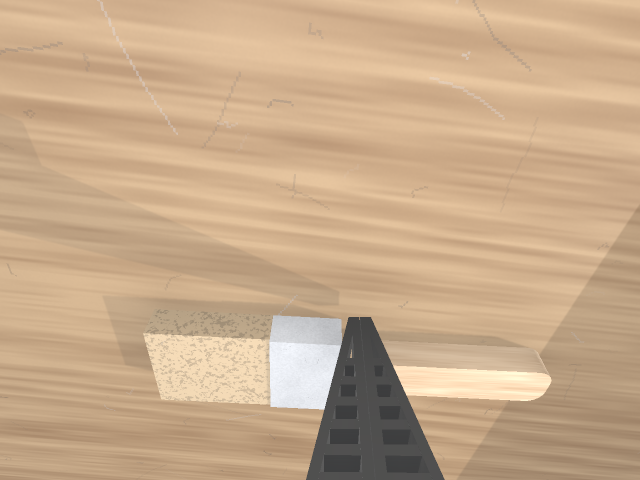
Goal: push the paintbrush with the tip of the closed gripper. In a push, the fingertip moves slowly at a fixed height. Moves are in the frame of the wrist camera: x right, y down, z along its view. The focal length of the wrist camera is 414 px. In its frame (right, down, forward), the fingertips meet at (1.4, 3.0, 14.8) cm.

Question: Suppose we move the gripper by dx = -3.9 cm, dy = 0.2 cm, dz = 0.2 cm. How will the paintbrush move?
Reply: It slides along with almost no turn.

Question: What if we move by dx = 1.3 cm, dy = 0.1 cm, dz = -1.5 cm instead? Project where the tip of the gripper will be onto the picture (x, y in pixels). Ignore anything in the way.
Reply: (405, 337)

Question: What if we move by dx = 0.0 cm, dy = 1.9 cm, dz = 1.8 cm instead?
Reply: (355, 361)
